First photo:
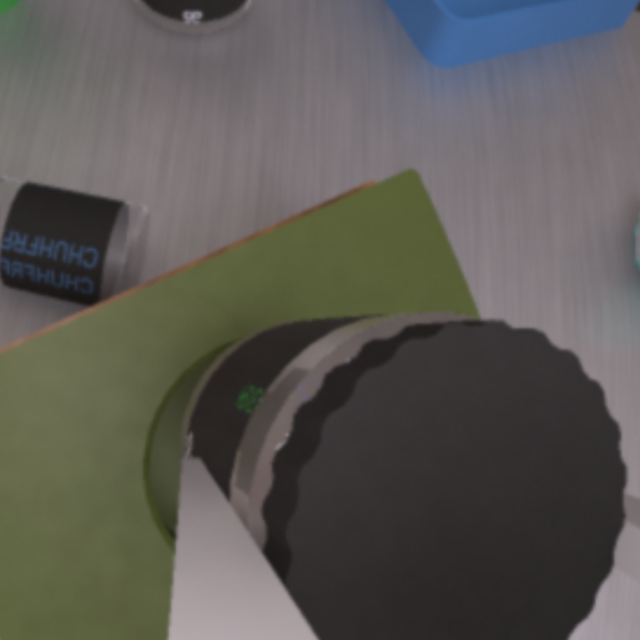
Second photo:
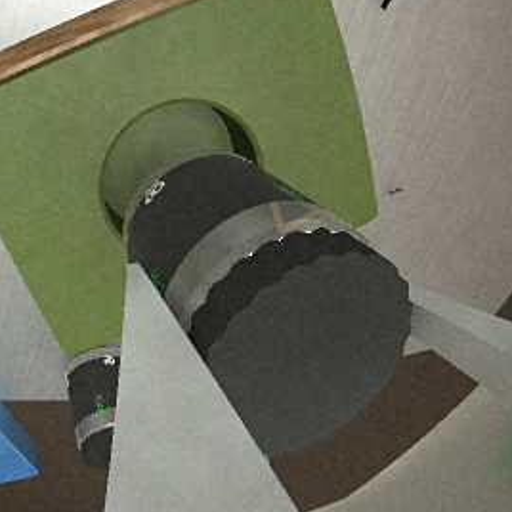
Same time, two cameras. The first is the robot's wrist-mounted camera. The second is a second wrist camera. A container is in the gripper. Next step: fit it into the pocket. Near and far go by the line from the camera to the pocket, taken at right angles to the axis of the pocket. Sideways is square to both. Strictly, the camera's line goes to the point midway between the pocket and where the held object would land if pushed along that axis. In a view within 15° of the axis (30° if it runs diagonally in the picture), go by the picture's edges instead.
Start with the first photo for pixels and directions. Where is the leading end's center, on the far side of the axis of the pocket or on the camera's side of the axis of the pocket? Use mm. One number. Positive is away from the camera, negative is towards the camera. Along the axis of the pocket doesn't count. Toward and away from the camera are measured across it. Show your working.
The first photo: leading end at (299, 444), pocket at (272, 464)
The second photo: leading end at (201, 227), pocket at (185, 185)
Let g be the gap along the axis, d the offset away from the first photo's camera, and s the offset downward in the first photo
s ≈ -7.0 mm
In the first photo it looks 3.6 mm out along the axis: 0.31 g + 0.95 d + 0.05 s = 3.6
In the second photo it looks 14.8 mm out along the axis: 0.42 g - 0.83 d - 0.38 s = 14.8
Solving: g = 22.6 mm, d = -3.2 mm
=> -3.2
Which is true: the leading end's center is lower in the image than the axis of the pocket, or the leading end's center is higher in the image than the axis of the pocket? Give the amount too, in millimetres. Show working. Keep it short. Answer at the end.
Leading end at (299, 444), pocket at (272, 464)
Gap along the axis ≈ 22.6 mm
Pushed straight in, it lands at (271, 435)
Its miss has a component of 27.1 px up in the image
Scale that way ≈ 3.89 px/mm
Offset = 27.1 / 3.89 = 7.0 mm
=> Higher, 7.0 mm
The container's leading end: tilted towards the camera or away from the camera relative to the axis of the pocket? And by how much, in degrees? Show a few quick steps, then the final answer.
If it were straight, the container would be seen about 20° from end-on
It's seen about 19° from end-on
Its tail end leans 20 - 19 = 1° towards the camera, so its leading end points away from the camera
=> Away, 1 degree
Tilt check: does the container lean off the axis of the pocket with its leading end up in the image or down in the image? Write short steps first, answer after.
Leading end at (299, 444)
50 mm back along its center line: (386, 485)
If it were straight, that would be at (391, 475)
The difference has a component of 11.1 px down in the image
At about 6.06 px/mm, that's 11.1 / 6.06 = 1.8 mm
Its tail end leans asin(1.8 / 50) = 2° that way, so its leading end points up in the image
=> Up
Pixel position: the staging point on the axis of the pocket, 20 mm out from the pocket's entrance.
(296, 475)
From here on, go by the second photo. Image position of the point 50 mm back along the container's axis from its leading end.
(259, 298)
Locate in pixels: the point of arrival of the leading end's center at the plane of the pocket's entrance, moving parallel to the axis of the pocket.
(184, 204)
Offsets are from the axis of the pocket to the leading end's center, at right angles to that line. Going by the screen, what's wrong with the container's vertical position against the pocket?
It's low
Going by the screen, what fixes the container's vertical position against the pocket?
Bring it higher
